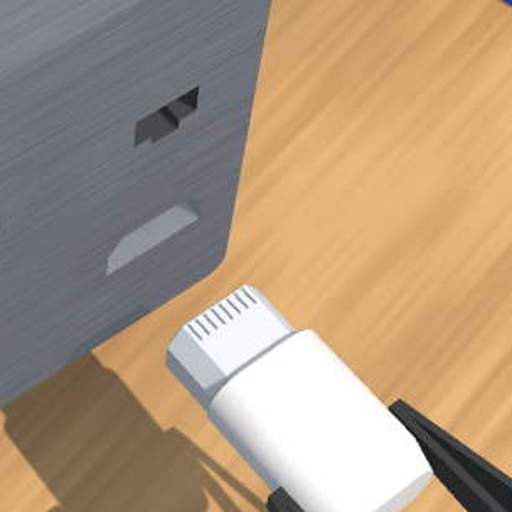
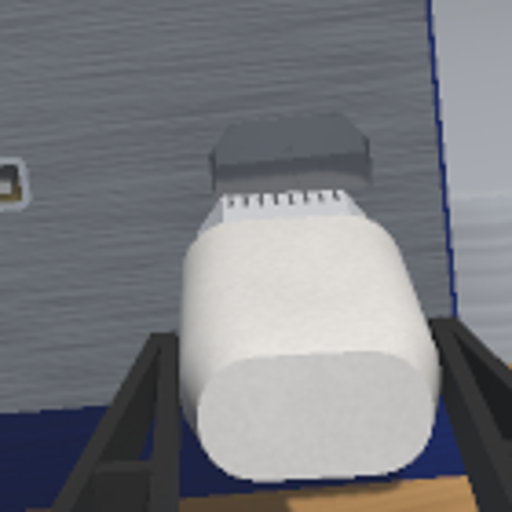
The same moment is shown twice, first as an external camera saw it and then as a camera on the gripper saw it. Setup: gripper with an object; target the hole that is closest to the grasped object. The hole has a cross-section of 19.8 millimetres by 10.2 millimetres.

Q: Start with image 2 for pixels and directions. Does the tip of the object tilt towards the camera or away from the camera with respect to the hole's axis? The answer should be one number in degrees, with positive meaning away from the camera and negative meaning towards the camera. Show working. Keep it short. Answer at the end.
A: If it were straight, the object would be seen about 24° from end-on
It's seen about 21° from end-on
Its back end leans 24 - 21 = 3° towards the camera, so its tip points away from the camera
Answer: 3

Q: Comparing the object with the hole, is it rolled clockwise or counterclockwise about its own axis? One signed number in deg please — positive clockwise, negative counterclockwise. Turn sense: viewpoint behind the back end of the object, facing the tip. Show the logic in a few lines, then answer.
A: Across its tip, its midline runs from [198, 238] to [370, 228]
Matched to the hole, that would run from [199, 242] to [370, 223]
So it's rolled about 3° clockwise
Answer: 3

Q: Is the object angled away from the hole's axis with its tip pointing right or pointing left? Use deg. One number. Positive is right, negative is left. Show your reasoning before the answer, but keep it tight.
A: Tip at [284, 233]
30 mm back along its center line: [303, 349]
If it were straight, that would be at [293, 366]
The difference has a component of 11.9 px right
At about 10.83 px/mm, that's 11.9 / 10.83 = 1.1 mm
Its back end leans asin(1.1 / 30) = 2° that way, so its tip points left
Answer: -2

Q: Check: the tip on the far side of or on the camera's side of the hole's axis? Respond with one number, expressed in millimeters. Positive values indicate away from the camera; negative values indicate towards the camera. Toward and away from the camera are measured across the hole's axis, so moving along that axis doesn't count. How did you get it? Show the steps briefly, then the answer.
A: Image 2: tip at [284, 233], hole at [289, 155]
Image 1: tip at [210, 319], hole at [155, 232]
Let g be the gap along the axis, d the offset away from image 2's camera, and s the offset to the right in image 2
s ≈ -1.2 mm
In image 2 it looks 8.6 mm out along the axis: 0.36 g + 0.93 d + 0.01 s = 8.6
In image 1 it looks 17.1 mm out along the axis: 0.93 g + 0.34 d + 0.14 s = 17.1
Solving: g = 17.7 mm, d = 2.4 mm
Answer: 2.4

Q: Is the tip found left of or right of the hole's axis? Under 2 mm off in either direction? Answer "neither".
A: neither

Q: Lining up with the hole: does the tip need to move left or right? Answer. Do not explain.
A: Right
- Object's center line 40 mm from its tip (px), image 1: [373, 497]
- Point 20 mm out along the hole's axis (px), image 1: [226, 319]
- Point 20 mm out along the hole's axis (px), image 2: [294, 221]
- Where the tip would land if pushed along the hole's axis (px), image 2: [280, 174]
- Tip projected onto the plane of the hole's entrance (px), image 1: [148, 242]

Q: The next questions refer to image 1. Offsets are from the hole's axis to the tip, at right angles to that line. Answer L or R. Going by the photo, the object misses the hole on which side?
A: L
